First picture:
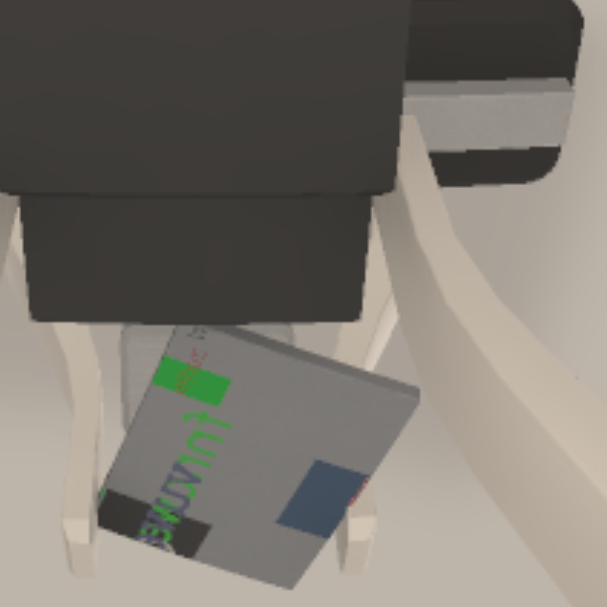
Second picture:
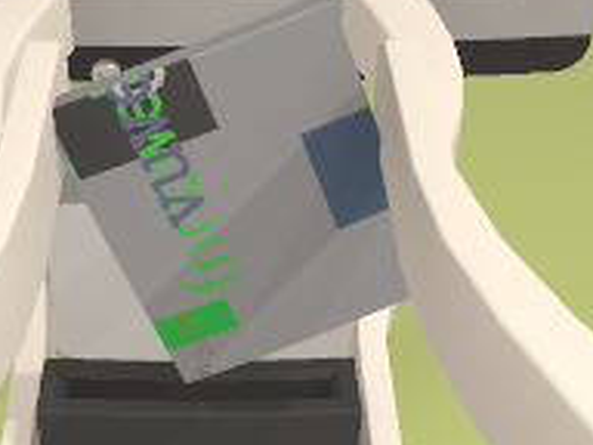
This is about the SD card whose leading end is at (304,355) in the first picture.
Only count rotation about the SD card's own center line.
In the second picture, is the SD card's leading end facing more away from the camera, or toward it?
Away
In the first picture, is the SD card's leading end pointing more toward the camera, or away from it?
Toward
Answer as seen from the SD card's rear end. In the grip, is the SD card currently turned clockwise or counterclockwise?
Counterclockwise
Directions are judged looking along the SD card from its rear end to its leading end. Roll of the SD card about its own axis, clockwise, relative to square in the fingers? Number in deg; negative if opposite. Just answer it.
-9
